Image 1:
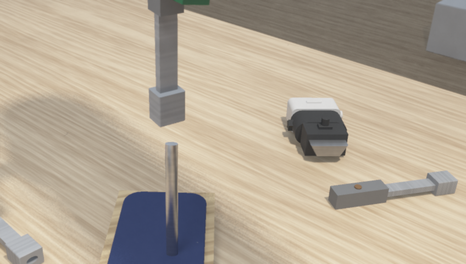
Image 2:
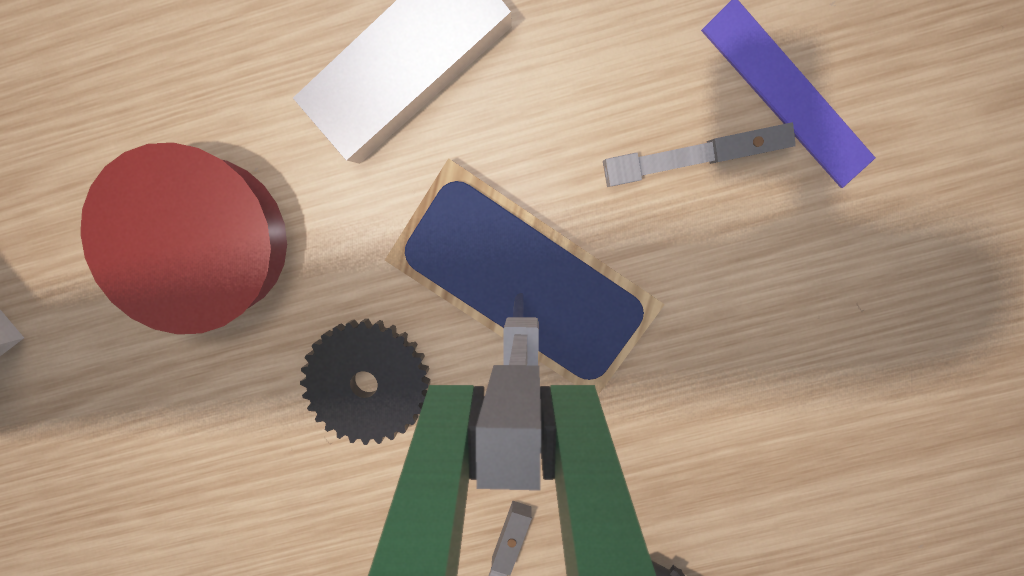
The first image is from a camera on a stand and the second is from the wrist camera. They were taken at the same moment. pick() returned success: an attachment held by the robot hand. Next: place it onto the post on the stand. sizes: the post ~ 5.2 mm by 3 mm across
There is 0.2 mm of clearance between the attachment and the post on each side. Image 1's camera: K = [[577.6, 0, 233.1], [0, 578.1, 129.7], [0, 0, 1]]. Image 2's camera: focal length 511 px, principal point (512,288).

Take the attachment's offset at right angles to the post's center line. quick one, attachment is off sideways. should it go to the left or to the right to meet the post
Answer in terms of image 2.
to the left
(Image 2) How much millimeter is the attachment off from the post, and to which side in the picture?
1.5 mm to the right
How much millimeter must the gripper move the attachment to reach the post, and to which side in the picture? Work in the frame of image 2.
1.5 mm to the left
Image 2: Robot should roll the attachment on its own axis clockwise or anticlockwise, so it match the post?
clockwise
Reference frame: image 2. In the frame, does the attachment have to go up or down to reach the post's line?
It has to go down in the frame.
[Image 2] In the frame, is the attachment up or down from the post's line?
It's up from the line in the frame.
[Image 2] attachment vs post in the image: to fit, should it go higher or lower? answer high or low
low
